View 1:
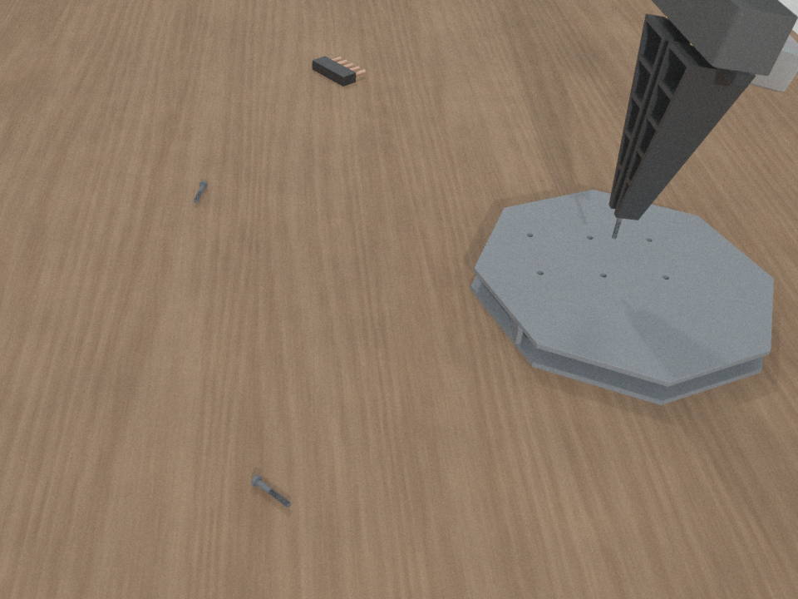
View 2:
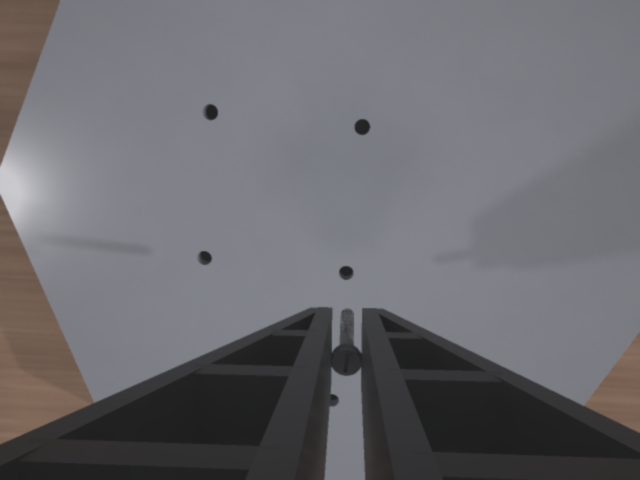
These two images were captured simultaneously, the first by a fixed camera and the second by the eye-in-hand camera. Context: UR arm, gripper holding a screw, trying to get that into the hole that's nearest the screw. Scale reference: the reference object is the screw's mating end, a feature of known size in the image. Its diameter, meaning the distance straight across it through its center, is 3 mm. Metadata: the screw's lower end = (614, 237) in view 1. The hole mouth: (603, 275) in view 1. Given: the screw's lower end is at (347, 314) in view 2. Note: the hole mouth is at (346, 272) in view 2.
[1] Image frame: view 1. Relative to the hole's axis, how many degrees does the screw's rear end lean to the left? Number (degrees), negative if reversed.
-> 0
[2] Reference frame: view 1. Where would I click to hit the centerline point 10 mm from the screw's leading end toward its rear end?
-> (617, 224)
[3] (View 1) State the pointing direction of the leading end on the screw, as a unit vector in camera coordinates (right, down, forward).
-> [-0.08, 0.77, 0.63]
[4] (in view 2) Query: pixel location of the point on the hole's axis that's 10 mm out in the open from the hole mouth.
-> (345, 284)
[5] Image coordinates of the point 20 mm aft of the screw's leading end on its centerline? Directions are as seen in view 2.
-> (346, 355)
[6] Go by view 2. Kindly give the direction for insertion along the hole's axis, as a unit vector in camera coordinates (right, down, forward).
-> [0.05, -0.24, 0.97]
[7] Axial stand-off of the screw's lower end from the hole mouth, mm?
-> 29 mm
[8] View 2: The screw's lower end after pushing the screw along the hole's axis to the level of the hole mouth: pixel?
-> (347, 274)
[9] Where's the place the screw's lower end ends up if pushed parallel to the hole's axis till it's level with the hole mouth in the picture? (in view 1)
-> (603, 275)
